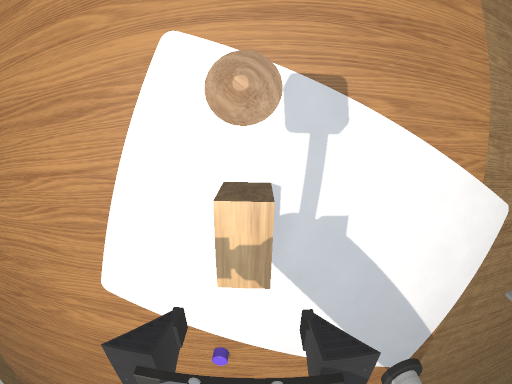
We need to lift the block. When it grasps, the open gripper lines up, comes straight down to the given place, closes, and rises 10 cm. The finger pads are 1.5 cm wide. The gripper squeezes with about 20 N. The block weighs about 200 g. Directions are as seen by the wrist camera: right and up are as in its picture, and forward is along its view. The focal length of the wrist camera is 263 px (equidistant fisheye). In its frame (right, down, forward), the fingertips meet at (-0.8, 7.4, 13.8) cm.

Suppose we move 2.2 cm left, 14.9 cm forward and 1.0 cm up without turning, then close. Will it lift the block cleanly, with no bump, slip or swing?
No
